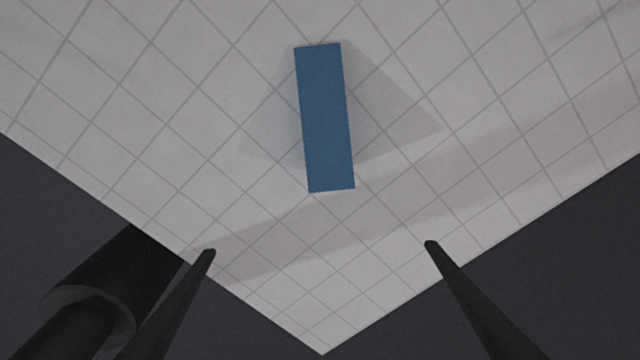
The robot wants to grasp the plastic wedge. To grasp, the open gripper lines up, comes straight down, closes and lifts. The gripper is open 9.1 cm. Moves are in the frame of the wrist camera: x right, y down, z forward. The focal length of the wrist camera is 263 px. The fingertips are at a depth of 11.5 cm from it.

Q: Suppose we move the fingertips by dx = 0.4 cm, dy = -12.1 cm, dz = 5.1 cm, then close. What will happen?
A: The fingers miss it, and close on air.

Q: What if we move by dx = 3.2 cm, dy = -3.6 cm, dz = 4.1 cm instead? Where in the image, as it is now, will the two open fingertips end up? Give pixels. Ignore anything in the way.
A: (296, 172) and (449, 167)

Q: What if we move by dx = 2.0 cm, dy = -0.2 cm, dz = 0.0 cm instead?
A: (261, 247) and (468, 240)
